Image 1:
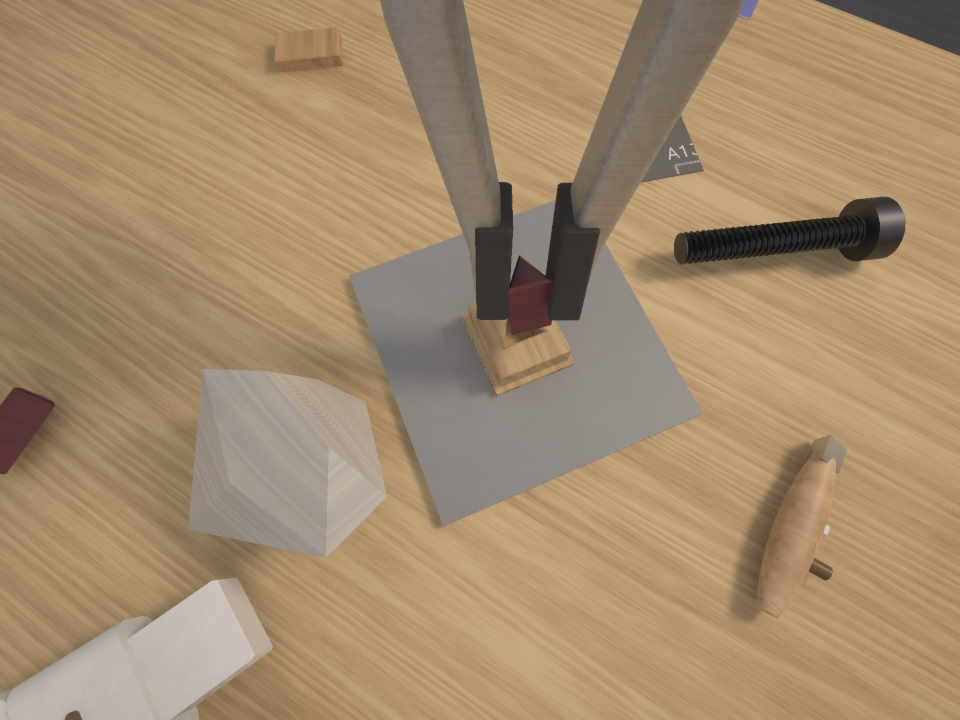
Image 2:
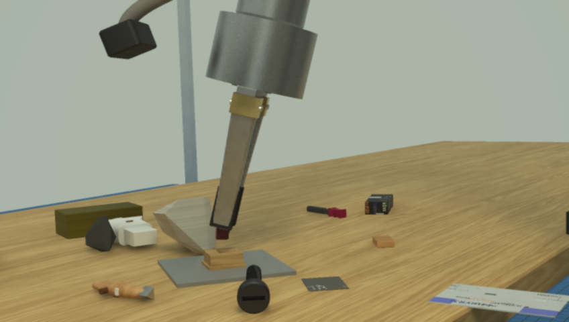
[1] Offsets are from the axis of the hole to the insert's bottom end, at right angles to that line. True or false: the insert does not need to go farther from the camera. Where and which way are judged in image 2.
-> False
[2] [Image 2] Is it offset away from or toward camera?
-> Toward
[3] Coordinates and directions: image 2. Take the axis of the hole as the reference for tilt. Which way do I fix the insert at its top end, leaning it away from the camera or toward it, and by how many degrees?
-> Toward the camera, 5°
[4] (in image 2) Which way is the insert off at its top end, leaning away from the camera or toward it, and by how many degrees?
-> Away from the camera, 5°
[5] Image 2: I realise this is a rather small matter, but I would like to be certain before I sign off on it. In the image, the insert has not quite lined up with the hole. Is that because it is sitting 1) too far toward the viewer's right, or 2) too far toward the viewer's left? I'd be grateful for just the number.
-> 2
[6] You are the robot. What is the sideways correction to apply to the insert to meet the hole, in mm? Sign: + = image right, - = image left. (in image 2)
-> +2.5 mm
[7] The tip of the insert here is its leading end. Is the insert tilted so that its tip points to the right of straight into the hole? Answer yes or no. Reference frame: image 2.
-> no
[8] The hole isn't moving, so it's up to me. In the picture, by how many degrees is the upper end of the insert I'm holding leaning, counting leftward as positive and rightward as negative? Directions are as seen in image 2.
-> -6°
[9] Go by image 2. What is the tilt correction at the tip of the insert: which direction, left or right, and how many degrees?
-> Right, 6°
